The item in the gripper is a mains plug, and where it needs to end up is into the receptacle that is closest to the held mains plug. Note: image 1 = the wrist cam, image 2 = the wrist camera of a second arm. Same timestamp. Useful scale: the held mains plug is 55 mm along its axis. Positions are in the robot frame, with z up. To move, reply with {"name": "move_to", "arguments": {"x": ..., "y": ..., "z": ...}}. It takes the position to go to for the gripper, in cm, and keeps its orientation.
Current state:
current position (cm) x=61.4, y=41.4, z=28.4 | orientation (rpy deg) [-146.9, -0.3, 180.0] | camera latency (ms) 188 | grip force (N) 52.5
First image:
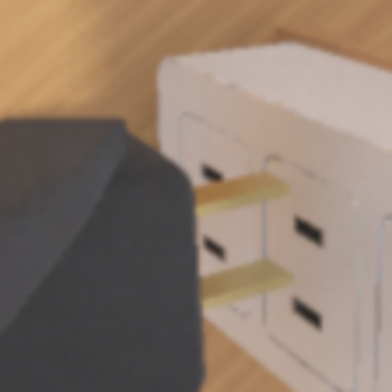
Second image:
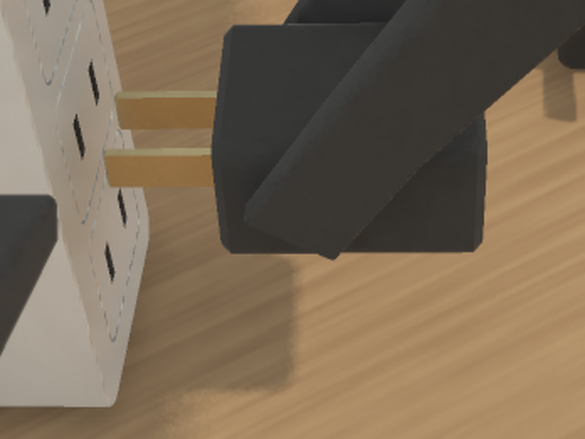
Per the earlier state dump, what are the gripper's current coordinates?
x=61.4, y=41.4, z=28.4
